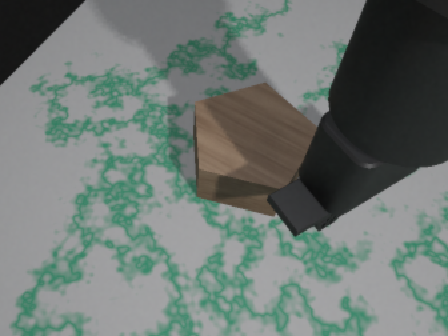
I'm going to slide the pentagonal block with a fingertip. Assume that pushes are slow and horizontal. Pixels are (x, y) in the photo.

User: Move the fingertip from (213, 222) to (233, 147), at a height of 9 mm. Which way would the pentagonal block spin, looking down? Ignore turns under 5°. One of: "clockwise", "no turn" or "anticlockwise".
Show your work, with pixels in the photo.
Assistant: In the photo, it goes mostly up.
The center of mass is at (249, 148). Projected to the push's height, it's at (247, 155).
The push's line passes left of the center of mass.
Pushing up, left of the center of mass, turns it clockwise.
Answer: clockwise
